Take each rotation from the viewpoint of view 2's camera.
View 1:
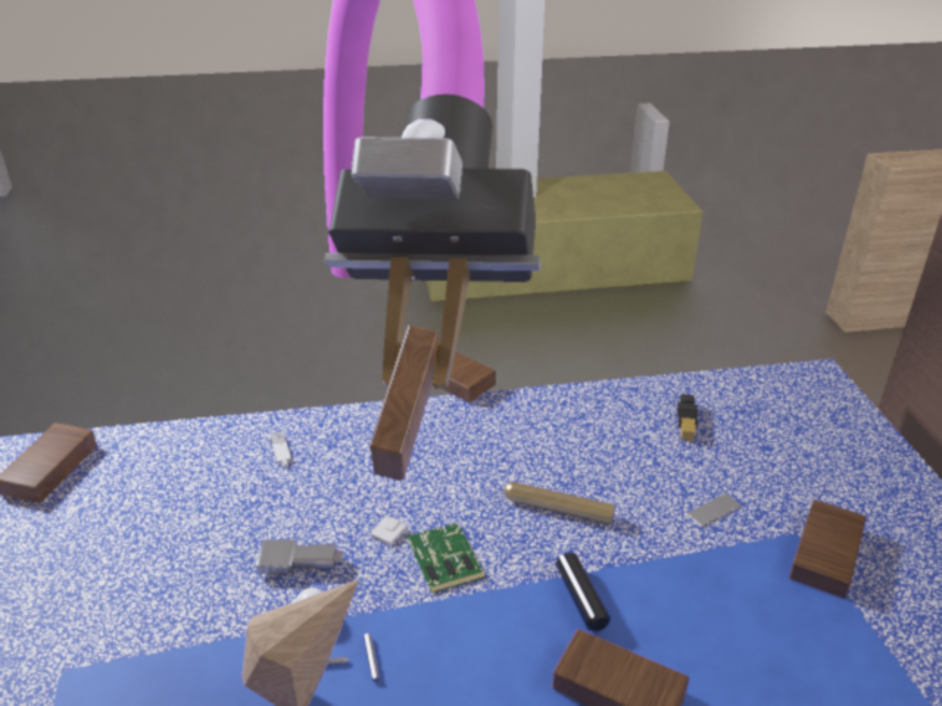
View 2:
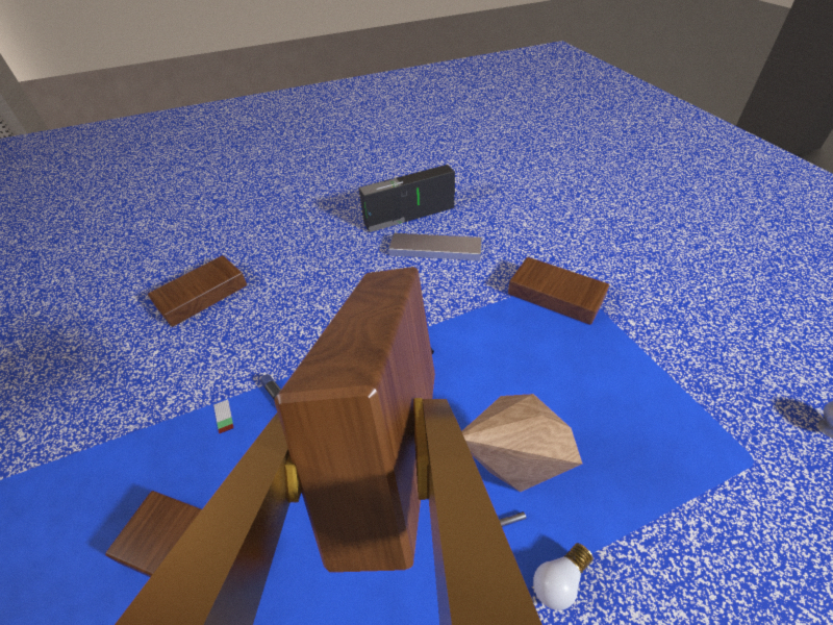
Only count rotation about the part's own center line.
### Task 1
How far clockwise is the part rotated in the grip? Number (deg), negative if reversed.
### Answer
-9
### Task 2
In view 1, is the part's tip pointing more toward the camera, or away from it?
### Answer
toward
